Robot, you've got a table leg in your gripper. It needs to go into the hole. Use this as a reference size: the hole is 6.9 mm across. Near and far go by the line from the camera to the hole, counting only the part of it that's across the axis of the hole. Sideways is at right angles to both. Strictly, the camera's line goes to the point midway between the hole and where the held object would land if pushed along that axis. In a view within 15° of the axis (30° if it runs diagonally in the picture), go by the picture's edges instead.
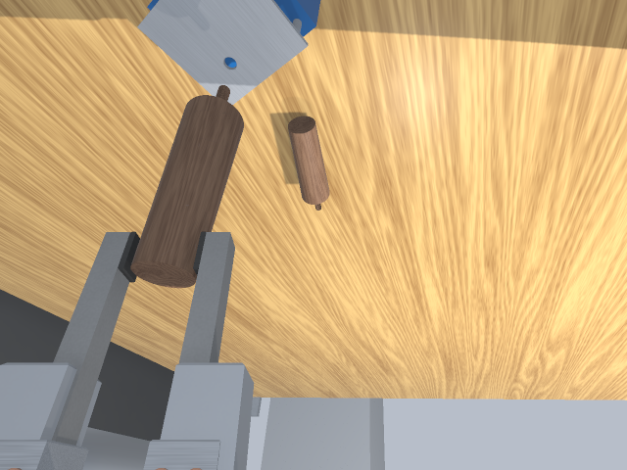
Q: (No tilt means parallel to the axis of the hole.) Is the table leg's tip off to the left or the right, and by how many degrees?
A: The left, 2°

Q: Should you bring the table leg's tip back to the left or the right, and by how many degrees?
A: The right, 2°

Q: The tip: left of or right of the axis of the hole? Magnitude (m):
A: 0.002 m right

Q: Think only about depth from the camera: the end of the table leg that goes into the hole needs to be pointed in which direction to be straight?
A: Away from the camera

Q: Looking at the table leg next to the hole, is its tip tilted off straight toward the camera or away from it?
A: Its tip is tilted off toward the camera.
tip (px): x=224, y=89
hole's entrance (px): x=230, y=63
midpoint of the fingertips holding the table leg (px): x=173, y=239
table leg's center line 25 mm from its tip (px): x=213, y=124
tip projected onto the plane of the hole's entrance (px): x=234, y=64
